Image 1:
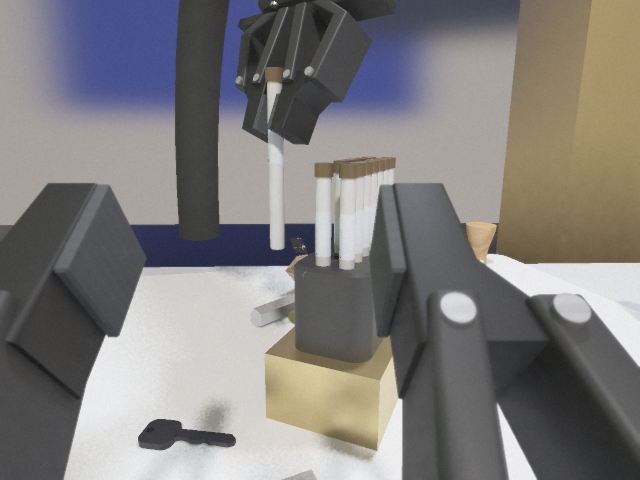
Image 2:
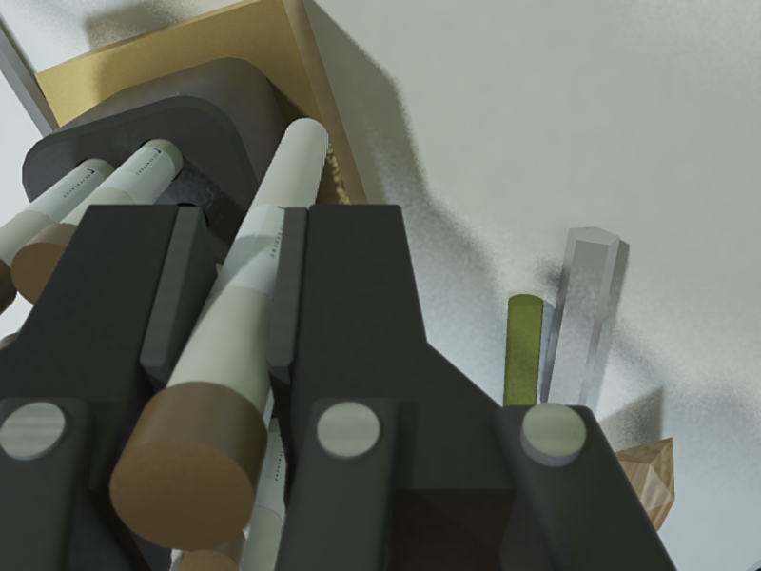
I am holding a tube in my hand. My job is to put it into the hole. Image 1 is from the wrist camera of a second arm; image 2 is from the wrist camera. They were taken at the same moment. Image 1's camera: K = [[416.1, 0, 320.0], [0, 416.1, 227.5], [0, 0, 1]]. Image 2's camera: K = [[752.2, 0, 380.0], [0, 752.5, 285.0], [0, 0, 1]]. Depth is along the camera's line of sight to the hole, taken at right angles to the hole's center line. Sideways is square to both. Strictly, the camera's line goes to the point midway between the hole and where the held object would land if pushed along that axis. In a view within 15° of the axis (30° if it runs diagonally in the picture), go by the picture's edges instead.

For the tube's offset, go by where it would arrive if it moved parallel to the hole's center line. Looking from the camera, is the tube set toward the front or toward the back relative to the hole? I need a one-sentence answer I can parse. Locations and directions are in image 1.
It is set toward the back.
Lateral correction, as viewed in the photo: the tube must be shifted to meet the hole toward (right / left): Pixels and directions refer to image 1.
Right
